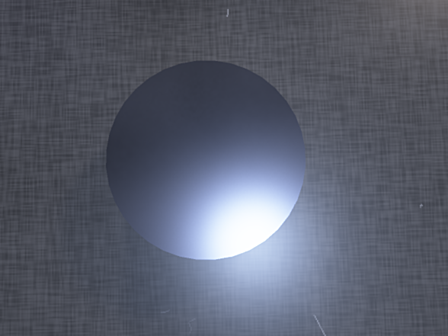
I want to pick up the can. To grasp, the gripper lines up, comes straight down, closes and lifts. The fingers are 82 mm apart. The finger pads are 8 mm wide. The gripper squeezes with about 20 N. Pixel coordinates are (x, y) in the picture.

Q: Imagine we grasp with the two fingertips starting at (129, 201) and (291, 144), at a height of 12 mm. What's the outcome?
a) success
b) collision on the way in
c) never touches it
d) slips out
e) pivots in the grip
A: b
